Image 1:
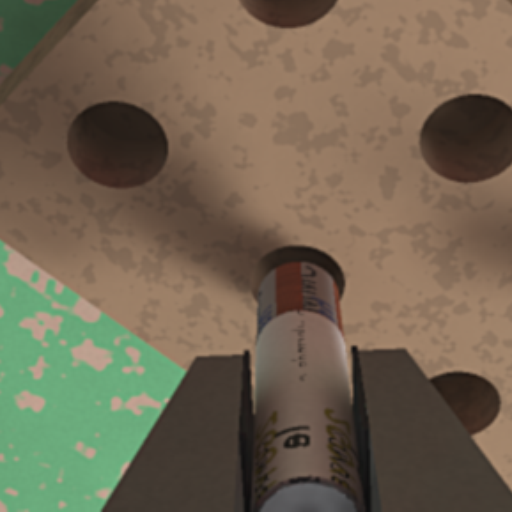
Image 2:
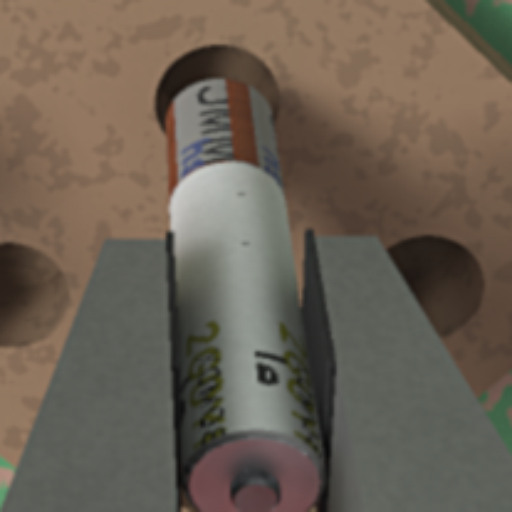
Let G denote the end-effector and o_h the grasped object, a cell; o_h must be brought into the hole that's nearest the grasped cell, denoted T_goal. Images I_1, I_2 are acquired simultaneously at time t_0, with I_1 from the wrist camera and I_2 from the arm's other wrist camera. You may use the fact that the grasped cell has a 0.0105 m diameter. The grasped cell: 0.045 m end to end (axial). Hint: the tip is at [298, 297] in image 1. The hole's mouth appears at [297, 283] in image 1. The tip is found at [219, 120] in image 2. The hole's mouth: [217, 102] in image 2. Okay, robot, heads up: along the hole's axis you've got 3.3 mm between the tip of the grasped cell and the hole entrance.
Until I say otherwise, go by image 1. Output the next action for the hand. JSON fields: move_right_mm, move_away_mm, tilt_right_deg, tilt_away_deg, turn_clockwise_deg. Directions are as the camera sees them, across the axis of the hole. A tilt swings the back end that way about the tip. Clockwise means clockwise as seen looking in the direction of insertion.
{"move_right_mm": -0.1, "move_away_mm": 0.4, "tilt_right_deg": -1, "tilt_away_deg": 11, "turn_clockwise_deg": 0}
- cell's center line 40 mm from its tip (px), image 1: [307, 499]
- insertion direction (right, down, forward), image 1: [0.03, -0.46, 0.89]
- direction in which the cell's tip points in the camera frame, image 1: [0.01, -0.28, 0.96]
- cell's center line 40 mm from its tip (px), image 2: [250, 441]
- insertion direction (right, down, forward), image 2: [0.01, -0.30, 0.95]
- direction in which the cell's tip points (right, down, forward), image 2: [0.03, -0.48, 0.88]
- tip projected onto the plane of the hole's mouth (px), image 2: [216, 106]
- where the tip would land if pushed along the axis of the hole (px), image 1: [298, 281]
